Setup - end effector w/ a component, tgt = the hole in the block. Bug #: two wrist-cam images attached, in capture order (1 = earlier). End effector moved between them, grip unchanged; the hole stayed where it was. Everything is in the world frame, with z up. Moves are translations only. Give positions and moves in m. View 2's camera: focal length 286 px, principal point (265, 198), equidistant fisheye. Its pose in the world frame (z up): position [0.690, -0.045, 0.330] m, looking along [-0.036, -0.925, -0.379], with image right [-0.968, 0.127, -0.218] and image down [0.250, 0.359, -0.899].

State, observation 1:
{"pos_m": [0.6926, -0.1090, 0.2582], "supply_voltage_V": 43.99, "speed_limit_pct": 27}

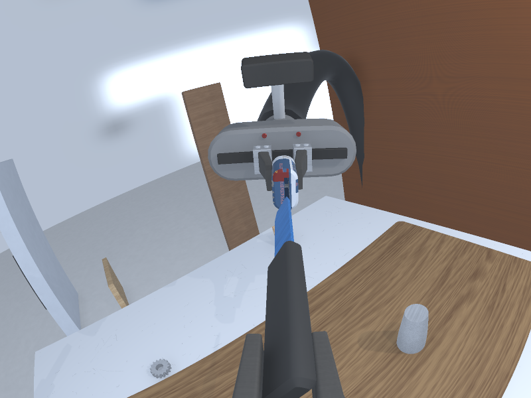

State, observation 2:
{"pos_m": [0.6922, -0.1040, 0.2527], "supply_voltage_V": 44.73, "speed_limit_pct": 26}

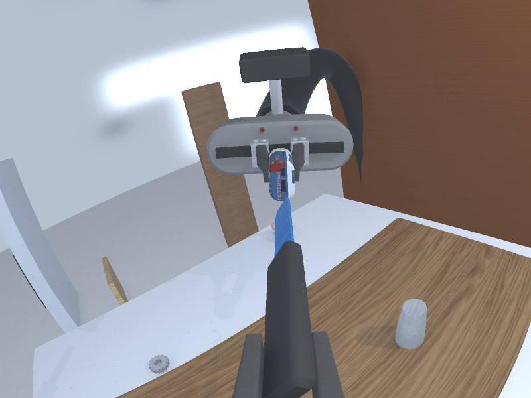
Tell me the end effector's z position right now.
0.2527
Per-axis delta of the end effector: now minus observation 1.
[-0.0004, 0.0050, -0.0055]
